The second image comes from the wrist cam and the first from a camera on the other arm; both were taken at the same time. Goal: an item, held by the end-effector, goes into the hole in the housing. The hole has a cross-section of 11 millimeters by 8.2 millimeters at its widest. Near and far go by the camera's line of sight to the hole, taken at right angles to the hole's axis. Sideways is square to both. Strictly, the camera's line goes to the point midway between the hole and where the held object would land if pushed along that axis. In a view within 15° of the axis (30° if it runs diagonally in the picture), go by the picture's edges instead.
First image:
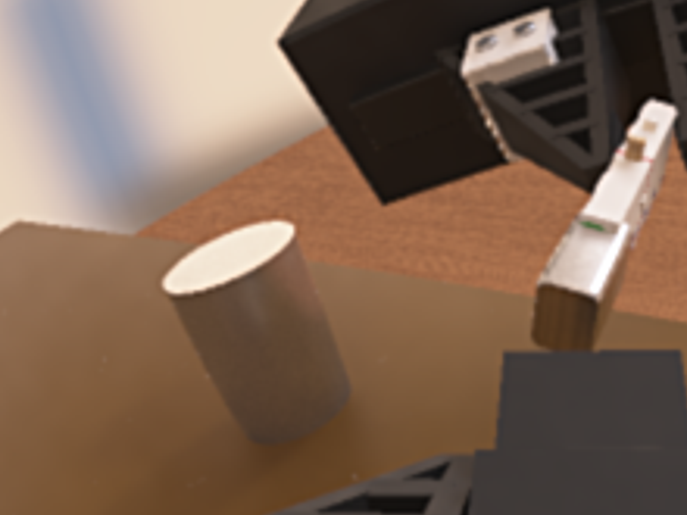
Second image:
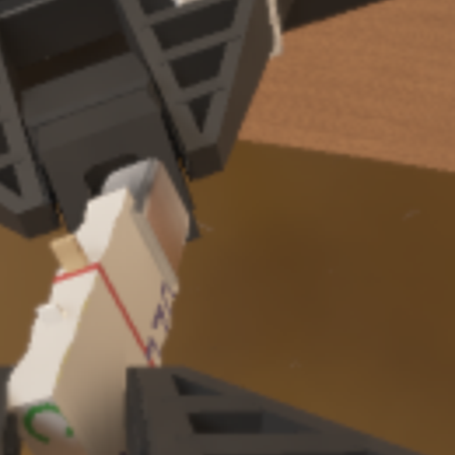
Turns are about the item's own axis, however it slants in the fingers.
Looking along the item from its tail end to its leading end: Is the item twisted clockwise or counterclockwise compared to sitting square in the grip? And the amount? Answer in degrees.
28 deg counterclockwise
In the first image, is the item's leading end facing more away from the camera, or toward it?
Toward
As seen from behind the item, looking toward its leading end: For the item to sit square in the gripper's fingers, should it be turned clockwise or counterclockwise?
Clockwise
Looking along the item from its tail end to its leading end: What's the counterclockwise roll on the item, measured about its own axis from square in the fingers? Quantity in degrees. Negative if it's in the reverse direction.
28
